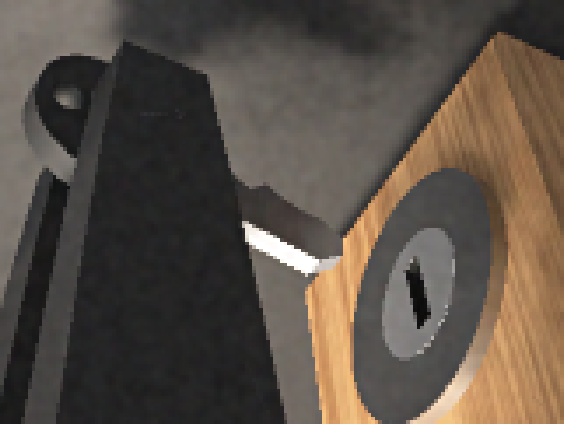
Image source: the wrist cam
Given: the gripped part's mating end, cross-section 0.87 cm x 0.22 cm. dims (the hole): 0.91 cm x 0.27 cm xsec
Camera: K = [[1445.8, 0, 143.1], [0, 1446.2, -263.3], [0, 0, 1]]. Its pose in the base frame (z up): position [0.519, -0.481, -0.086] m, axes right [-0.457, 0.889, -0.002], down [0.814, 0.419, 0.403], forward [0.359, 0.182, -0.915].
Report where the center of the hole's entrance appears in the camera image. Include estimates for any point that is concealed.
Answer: (417, 291)

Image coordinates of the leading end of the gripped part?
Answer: (338, 253)

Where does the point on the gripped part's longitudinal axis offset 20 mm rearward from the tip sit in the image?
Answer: (182, 169)

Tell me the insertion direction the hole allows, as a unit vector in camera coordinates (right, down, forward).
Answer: [0.89, 0.42, 0.18]

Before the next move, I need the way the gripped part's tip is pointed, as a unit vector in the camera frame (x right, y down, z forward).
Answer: [0.88, 0.48, 0.04]

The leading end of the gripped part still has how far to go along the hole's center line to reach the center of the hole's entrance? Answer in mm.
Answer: 10.2 mm

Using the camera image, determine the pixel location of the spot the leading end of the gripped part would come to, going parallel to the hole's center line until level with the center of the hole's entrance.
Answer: (416, 285)

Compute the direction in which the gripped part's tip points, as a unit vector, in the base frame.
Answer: [0.01, 0.99, 0.15]

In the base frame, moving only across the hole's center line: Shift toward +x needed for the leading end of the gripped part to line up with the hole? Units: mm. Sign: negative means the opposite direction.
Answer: 0.0

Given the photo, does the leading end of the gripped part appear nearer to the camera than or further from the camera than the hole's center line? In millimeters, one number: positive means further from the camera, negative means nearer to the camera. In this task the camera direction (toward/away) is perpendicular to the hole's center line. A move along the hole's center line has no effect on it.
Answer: 0.8

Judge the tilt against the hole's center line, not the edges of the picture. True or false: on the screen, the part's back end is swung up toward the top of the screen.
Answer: True

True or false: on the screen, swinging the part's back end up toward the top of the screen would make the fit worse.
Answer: True

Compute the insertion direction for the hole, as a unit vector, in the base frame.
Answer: [0.00, 1.00, 0.00]

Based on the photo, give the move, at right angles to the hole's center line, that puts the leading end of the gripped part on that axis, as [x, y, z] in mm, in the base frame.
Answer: [0.0, 0.0, 1.0]

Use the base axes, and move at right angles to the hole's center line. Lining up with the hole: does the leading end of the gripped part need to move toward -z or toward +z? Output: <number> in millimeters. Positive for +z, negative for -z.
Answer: 1.0

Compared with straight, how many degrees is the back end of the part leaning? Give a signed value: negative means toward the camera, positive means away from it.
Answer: +7°

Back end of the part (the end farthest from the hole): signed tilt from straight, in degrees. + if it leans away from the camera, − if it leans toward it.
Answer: 7°
